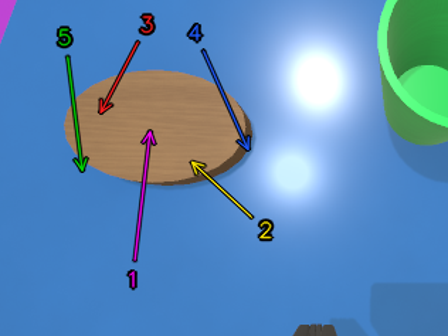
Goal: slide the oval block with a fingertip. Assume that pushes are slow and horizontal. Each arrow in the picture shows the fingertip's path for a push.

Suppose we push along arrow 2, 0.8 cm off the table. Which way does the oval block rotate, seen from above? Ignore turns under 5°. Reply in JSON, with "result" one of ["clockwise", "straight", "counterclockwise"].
{"result": "straight"}
